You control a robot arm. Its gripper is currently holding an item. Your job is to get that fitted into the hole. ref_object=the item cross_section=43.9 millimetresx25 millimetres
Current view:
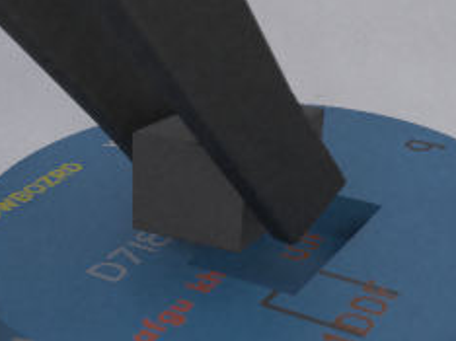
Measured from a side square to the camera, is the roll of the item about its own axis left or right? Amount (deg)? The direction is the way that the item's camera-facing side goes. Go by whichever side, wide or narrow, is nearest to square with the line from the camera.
left, 25°
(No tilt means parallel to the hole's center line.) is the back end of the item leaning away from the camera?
yes
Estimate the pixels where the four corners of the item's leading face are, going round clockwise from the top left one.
[132, 229], [224, 176], [316, 195], [239, 254]
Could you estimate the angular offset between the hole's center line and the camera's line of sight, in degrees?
61°
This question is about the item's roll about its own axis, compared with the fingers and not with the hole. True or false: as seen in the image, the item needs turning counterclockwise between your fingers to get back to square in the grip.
False
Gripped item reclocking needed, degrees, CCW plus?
-30°
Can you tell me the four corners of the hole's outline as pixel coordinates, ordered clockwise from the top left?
[185, 263], [285, 182], [383, 205], [294, 296]
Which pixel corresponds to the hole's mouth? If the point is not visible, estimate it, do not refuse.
[289, 233]
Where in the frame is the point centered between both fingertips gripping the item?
[245, 187]
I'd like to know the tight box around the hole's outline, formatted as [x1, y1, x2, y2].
[185, 182, 383, 296]
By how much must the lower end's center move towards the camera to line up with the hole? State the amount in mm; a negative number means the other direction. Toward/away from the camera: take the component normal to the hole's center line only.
-1.1
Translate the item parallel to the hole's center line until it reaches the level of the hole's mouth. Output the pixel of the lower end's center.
[231, 235]
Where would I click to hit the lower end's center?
[231, 211]
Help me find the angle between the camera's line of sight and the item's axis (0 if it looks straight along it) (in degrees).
70°
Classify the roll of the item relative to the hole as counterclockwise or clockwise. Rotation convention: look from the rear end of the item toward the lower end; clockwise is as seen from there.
counterclockwise
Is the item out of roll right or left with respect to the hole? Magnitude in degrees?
right, 6°
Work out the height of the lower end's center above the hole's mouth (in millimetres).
6.4 mm
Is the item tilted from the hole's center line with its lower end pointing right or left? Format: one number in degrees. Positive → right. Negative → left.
-4
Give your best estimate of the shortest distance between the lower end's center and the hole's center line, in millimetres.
13.4 mm
